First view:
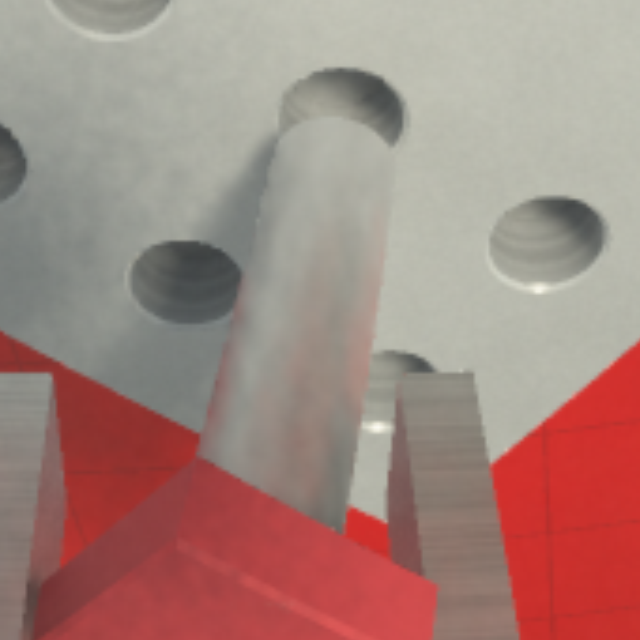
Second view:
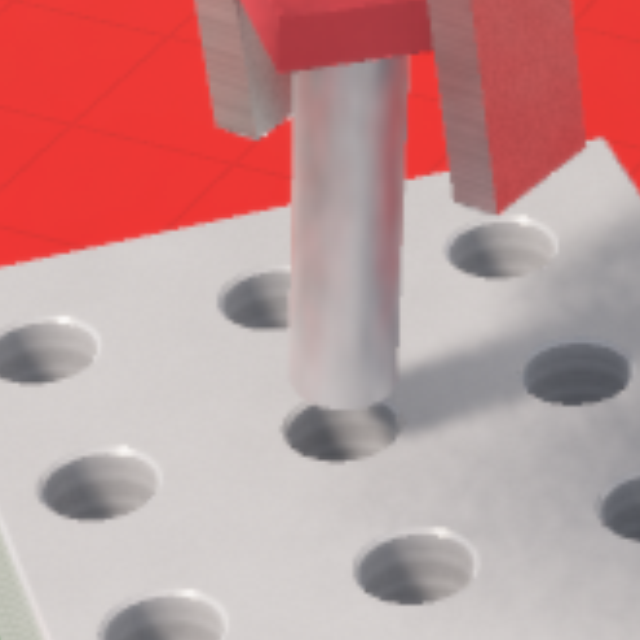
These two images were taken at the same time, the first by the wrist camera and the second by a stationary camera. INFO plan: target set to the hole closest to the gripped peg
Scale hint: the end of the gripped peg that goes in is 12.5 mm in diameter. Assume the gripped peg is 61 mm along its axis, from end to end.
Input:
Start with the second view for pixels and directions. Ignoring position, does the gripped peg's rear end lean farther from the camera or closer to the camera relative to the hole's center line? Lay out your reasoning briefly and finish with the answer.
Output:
If it were straight, the gripped peg would be seen about 55° from end-on
It's seen about 50° from end-on
Its rear end leans 55 - 50 = 5° closer to the camera, so its tip points farther from the camera
=> closer
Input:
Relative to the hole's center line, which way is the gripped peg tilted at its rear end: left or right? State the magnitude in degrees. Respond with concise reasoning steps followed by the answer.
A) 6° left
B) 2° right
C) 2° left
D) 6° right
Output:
Tip at (343, 375)
50 mm back along its center line: (352, 21)
If it were straight, that would be at (306, 4)
The difference has a component of 44.5 px right
At about 9.29 px/mm, that's 44.5 / 9.29 = 4.8 mm
Its rear end leans asin(4.8 / 50) = 6° that way, so its tip points left
=> D
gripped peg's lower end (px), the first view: (334, 167)
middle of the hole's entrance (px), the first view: (341, 123)
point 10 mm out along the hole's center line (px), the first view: (342, 183)
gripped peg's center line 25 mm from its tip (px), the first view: (299, 341)
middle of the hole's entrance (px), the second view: (343, 425)
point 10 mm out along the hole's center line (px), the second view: (336, 356)
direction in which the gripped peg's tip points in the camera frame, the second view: [-0.15, 0.77, 0.62]
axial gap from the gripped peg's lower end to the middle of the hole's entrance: 7.5 mm
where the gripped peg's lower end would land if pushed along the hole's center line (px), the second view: (348, 427)
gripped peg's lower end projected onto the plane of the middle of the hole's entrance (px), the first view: (333, 123)
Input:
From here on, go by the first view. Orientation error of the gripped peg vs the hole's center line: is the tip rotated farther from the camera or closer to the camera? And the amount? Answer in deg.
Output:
0°
